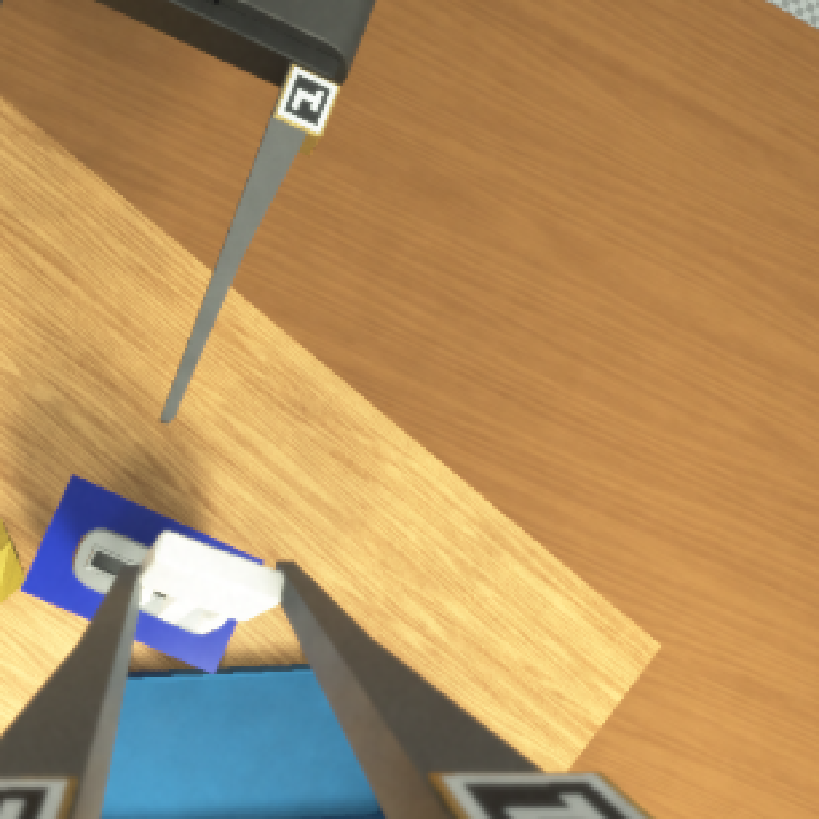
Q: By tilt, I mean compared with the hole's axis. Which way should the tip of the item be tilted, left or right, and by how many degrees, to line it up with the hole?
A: Right, 9 degrees
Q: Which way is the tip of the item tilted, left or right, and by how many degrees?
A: Left, 9 degrees
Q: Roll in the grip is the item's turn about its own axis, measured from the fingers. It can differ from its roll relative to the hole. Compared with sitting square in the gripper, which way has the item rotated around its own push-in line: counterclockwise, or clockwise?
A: It has rotated clockwise, by 17 degrees.
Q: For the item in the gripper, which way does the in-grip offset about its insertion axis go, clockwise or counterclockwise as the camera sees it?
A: clockwise
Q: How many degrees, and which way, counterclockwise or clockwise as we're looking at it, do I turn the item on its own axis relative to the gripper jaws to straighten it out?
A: 17 degrees counterclockwise
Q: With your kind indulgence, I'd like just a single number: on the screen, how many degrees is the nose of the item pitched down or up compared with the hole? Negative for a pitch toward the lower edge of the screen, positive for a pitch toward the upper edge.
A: -17°
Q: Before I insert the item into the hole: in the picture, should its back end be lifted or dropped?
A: Dropped
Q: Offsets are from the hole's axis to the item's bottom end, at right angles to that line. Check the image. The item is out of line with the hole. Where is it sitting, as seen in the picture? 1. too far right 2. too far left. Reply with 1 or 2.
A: 1
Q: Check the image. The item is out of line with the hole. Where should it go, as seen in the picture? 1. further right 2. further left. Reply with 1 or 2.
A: 2
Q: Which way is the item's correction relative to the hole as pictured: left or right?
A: Left
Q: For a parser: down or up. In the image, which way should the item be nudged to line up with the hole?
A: up
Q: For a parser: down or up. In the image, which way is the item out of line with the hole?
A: down
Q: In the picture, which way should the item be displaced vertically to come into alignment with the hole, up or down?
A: Up
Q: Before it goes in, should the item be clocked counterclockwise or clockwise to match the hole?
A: clockwise
